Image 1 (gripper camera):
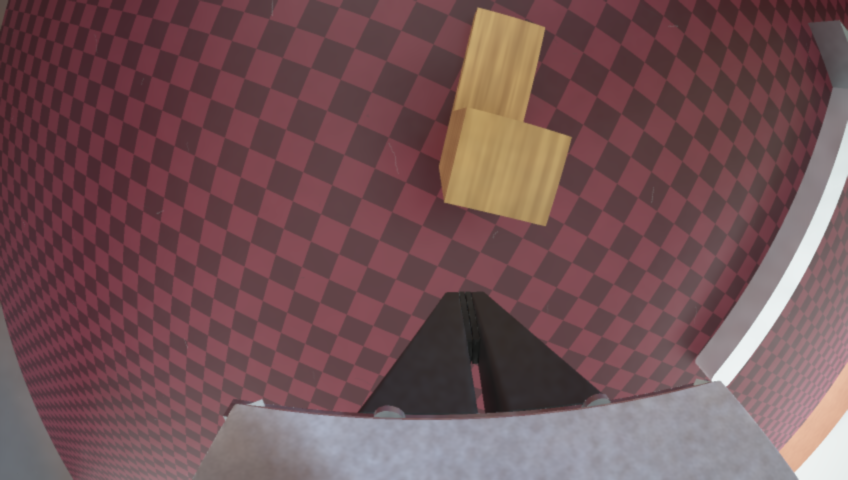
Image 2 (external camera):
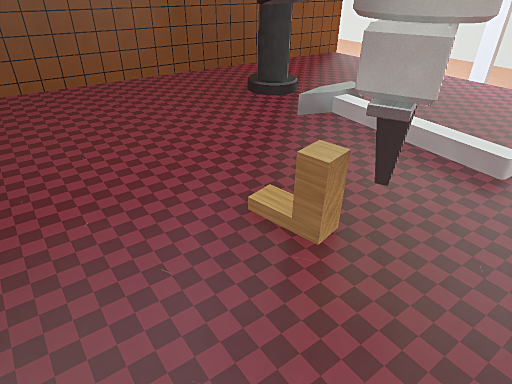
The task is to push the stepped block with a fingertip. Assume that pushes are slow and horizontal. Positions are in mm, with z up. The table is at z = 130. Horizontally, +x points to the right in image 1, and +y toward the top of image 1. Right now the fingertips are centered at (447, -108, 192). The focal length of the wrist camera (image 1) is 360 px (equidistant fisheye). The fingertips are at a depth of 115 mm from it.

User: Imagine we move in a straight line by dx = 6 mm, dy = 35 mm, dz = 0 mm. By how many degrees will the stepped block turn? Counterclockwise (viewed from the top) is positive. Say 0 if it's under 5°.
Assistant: 0

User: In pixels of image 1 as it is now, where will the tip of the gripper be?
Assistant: (491, 196)

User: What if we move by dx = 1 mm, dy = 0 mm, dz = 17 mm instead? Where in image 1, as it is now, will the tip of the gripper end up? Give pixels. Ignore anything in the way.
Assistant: (472, 330)

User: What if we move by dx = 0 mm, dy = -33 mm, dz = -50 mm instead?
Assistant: (452, 310)
